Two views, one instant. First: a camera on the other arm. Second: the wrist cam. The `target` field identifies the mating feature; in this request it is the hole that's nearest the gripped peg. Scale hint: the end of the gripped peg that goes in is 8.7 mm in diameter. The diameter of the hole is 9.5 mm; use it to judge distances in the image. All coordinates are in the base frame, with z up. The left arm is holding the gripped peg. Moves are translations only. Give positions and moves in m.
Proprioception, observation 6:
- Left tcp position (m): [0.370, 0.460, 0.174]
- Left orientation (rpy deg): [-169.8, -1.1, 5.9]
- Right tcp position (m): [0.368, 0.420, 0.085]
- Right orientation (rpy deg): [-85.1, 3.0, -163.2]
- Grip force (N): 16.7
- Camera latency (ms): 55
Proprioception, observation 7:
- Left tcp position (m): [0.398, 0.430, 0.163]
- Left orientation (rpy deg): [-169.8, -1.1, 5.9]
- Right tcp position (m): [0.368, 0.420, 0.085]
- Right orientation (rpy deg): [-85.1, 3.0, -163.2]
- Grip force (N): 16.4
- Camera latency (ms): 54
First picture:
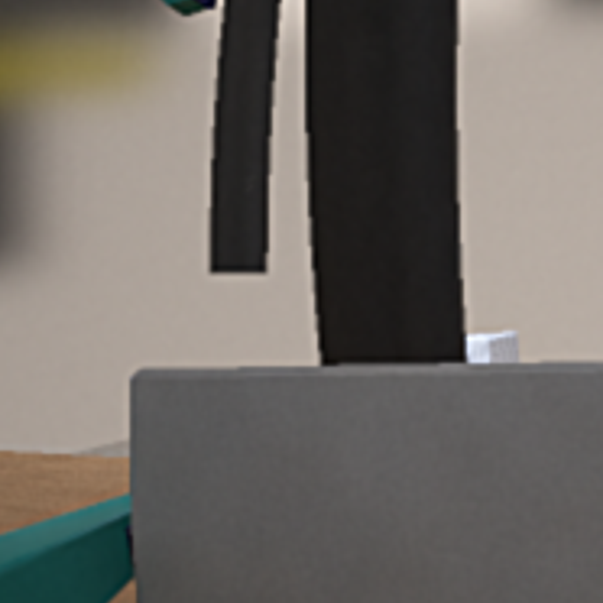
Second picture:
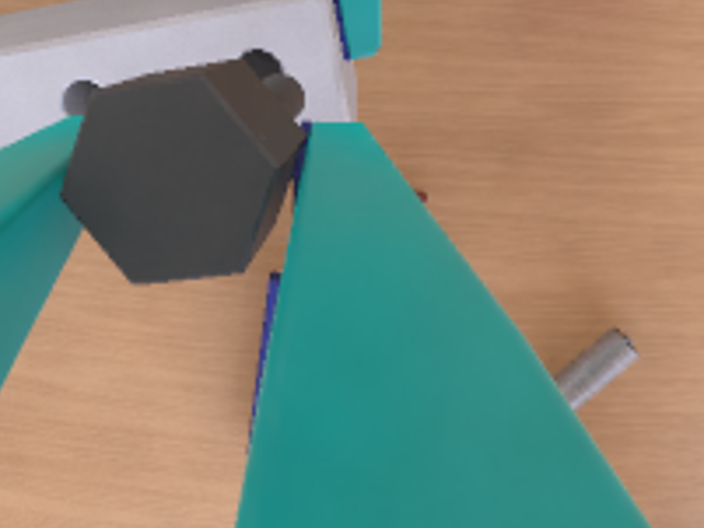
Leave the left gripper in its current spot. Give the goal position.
[0.398, 0.430, 0.163]
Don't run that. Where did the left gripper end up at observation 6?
[0.370, 0.460, 0.174]
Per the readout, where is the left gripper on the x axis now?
0.398 m
